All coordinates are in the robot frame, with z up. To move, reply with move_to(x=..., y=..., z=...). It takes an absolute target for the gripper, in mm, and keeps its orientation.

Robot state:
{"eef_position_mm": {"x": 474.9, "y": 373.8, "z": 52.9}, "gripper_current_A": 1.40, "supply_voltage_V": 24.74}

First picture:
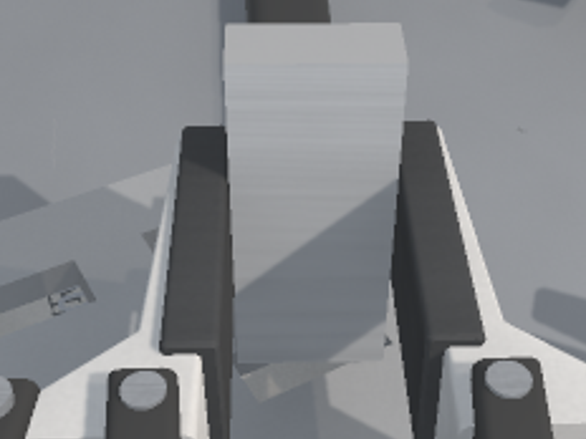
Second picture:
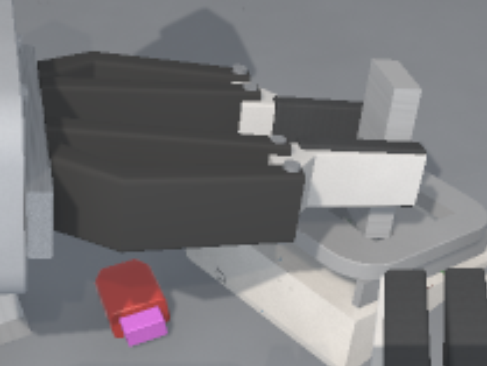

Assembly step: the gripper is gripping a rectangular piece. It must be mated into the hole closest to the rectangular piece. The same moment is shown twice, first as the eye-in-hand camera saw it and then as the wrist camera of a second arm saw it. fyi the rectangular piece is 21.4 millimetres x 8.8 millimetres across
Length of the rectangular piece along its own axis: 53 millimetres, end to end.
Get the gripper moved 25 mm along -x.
move_to(x=449.9, y=373.8, z=52.9)
